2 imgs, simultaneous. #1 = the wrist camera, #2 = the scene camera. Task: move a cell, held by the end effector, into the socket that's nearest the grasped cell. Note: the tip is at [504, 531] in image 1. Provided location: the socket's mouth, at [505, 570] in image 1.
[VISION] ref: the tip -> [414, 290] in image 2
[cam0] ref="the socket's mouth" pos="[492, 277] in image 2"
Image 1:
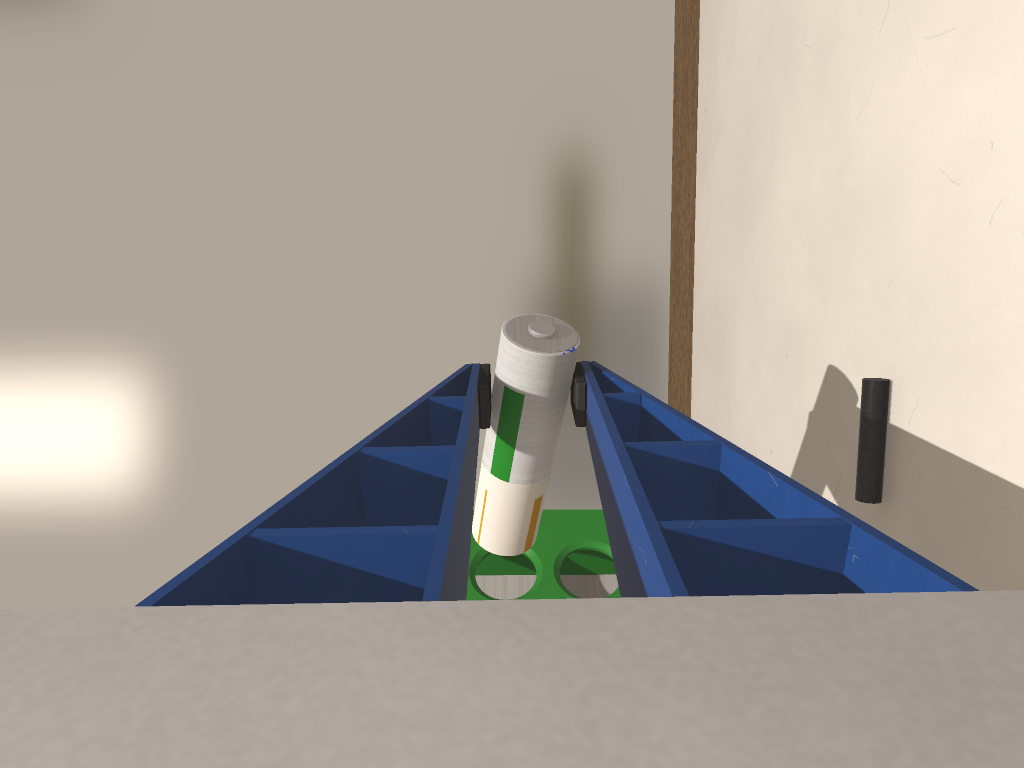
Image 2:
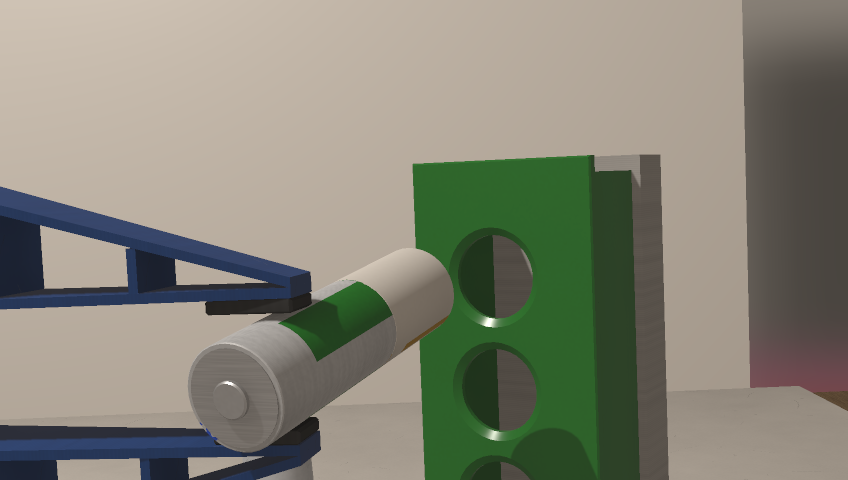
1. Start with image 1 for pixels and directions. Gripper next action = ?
Swing the cell's rear end 9 degrees left and 5 degrees toward the camera, pivoting on its tip. Shift the cell 5.1 mm away from the camera. Then guide it straight in.
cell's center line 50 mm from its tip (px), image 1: [531, 386]
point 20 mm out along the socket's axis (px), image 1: [504, 529]
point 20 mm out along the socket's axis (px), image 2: [448, 286]
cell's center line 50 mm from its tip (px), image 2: [285, 367]
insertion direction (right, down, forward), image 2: [0.52, -0.07, 0.85]
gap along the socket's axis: 25.2 mm
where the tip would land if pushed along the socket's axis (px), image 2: [472, 278]
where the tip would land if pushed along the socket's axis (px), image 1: [506, 584]

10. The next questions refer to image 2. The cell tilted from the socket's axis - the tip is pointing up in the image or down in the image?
up

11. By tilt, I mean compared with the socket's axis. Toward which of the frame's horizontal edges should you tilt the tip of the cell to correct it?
Toward the bottom edge
